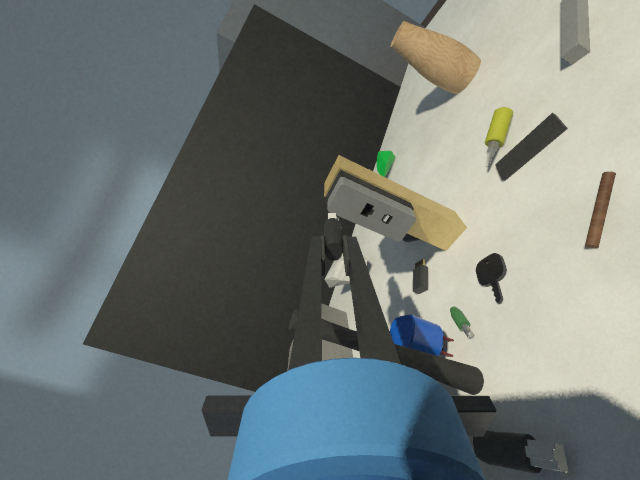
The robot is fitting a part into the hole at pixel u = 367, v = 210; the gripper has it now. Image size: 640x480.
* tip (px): [331, 219]
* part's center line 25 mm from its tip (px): [332, 233]
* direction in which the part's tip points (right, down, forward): [0.00, -0.50, 0.86]
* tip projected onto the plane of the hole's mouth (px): [331, 214]
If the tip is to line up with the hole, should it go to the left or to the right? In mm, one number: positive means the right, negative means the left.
30
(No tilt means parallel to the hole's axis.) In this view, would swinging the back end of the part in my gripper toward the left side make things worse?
No
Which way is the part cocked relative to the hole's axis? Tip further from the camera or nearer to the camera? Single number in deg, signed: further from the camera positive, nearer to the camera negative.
3
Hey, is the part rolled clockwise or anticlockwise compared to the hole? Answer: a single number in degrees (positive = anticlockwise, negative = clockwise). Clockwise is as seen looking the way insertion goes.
25
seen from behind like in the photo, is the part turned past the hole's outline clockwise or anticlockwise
anticlockwise
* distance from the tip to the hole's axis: 30 mm
